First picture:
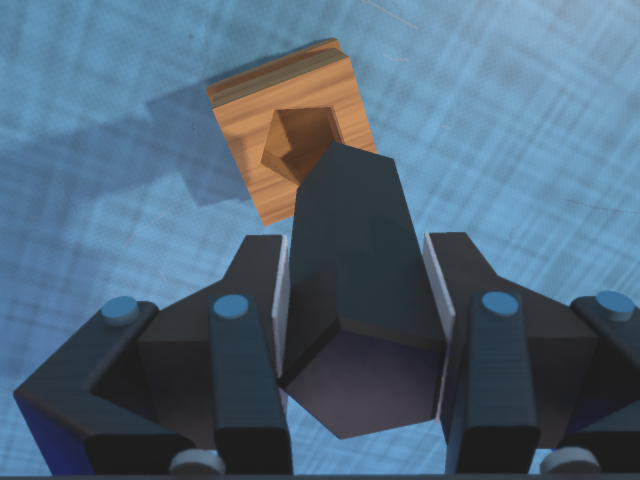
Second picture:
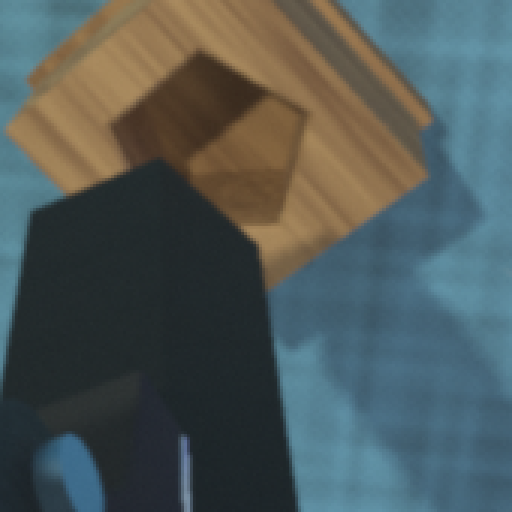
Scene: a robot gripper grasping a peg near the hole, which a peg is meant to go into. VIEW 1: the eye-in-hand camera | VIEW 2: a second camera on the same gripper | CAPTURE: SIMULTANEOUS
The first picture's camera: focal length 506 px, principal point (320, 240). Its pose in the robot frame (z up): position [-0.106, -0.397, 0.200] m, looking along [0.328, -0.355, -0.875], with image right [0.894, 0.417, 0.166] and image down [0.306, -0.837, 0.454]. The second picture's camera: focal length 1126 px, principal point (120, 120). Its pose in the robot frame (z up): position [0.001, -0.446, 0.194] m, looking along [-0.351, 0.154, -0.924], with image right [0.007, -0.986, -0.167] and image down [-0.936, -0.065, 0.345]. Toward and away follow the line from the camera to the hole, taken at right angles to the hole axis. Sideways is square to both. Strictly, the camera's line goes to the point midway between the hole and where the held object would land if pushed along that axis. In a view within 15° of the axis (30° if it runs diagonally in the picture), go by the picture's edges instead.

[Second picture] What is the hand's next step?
Swing the peg's rear end 9.7° left and 5.2° toward the camera, pivoting on its leading end. Roll it 17.1° counterclockwise, as seen from its rear end. Move the peg 5.4 mm right and 3.4 mm away from the camera. Then slide it straight in.
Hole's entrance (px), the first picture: (304, 147)
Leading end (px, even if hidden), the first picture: (349, 186)
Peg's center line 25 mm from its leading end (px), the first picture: (353, 235)
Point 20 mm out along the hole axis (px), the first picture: (313, 166)
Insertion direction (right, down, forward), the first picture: [-0.17, -0.45, 0.88]
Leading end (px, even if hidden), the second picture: (139, 253)
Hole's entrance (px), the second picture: (210, 152)
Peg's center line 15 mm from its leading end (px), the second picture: (138, 334)
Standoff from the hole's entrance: 43.7 mm
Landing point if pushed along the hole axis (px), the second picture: (182, 123)
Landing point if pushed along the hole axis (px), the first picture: (321, 140)

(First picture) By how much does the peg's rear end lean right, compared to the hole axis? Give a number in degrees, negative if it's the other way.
-11.0

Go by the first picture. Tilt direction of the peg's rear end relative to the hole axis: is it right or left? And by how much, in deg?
11.0° left

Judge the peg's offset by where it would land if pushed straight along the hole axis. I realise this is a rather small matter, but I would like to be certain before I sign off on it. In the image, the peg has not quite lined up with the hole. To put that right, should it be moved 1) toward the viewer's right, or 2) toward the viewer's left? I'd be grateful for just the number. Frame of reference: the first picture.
2

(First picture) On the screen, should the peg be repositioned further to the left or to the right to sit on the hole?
It should be repositioned further to the left.
